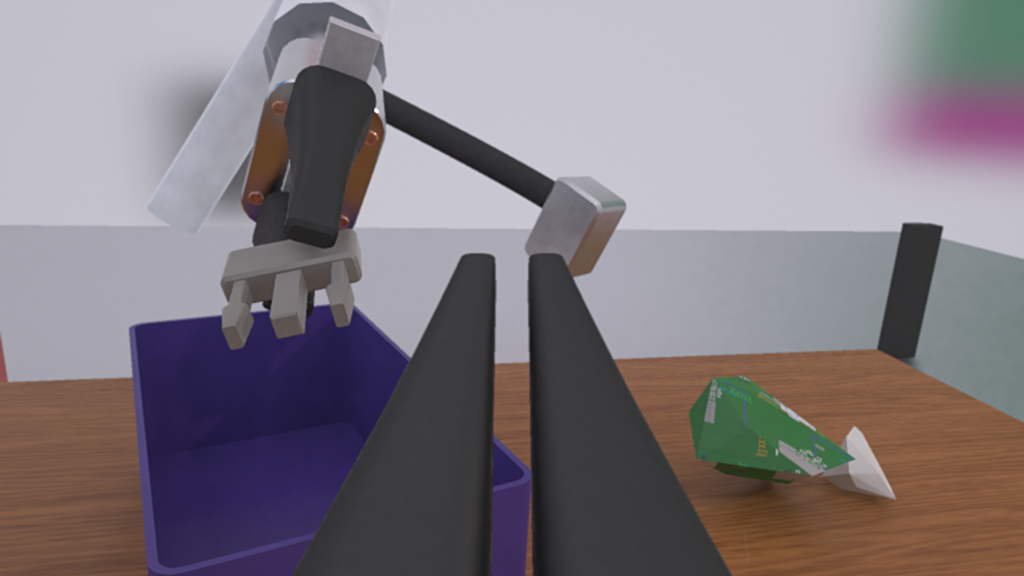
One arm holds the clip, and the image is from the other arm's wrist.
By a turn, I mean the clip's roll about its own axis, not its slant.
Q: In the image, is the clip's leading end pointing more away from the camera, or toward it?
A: toward

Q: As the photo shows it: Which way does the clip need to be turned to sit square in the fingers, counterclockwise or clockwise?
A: clockwise

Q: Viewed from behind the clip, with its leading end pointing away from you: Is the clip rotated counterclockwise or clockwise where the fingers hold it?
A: clockwise

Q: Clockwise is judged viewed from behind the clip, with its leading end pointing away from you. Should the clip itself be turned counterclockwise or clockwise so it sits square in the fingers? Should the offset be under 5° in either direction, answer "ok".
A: counterclockwise

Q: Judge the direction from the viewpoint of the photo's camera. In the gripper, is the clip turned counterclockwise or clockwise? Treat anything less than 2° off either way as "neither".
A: counterclockwise
